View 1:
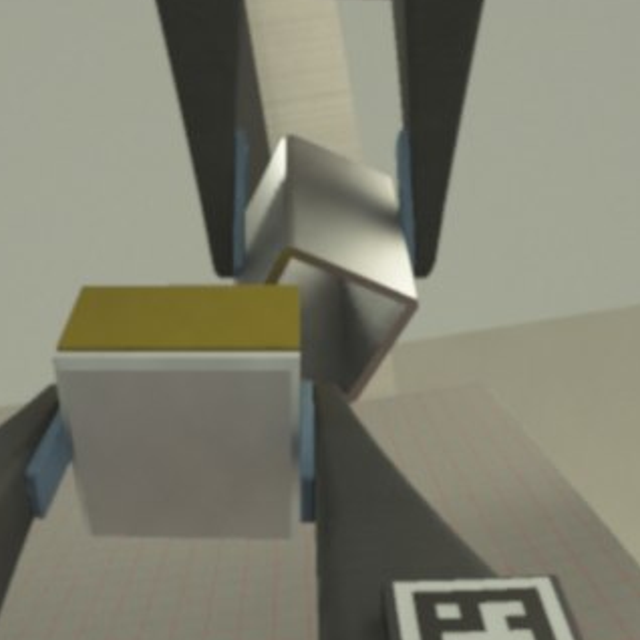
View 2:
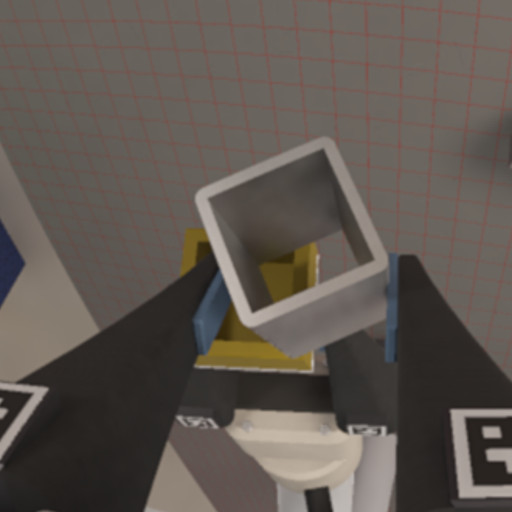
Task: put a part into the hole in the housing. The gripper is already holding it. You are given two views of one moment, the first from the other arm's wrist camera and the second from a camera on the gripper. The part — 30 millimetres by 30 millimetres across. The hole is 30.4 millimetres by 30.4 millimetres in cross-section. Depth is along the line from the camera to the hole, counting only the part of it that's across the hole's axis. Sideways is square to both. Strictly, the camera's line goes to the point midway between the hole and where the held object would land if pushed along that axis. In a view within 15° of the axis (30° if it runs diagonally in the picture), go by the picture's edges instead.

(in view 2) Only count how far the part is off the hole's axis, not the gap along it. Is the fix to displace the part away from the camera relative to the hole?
Yes
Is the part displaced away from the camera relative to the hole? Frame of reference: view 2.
No
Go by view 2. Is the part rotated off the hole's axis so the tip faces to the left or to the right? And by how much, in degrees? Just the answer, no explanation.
right, 2 degrees
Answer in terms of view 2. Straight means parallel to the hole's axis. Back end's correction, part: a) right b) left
a
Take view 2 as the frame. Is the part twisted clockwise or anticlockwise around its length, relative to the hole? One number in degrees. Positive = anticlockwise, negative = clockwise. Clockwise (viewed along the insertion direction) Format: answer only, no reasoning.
25
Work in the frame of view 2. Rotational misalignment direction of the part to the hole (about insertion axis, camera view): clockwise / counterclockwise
counterclockwise
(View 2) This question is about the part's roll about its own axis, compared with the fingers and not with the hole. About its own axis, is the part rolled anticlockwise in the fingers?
yes
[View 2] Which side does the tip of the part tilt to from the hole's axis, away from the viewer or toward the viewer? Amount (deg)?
away, 3 degrees
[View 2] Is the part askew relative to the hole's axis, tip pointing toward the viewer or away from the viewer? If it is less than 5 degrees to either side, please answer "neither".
neither
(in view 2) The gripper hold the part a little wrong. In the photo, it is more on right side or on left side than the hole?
Right side
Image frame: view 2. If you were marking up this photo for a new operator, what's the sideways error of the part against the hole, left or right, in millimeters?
Right, 19.3 mm
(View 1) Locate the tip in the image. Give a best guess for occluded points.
x=321, y=330
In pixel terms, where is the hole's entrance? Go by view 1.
x=196, y=375
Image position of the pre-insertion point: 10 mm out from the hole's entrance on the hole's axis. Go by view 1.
x=200, y=347
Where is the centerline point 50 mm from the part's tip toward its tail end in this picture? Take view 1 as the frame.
x=315, y=214
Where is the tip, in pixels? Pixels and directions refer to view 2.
x=318, y=288
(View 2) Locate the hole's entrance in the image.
x=241, y=290
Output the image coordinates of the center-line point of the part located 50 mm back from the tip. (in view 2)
x=292, y=236
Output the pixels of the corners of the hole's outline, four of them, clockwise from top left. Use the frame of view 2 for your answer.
x=197, y=241, x=295, y=243, x=289, y=343, x=187, y=339
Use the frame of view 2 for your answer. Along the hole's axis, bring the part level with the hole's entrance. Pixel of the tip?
x=322, y=300
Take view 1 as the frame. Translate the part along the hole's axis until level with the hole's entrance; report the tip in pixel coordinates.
x=323, y=365
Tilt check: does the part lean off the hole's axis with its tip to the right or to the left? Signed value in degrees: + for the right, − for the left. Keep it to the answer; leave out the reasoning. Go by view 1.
1
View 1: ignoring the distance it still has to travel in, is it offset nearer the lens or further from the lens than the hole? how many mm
nearer the lens, 4.1 mm
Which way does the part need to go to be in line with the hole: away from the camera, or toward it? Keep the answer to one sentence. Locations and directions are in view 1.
It needs to go away from the camera.
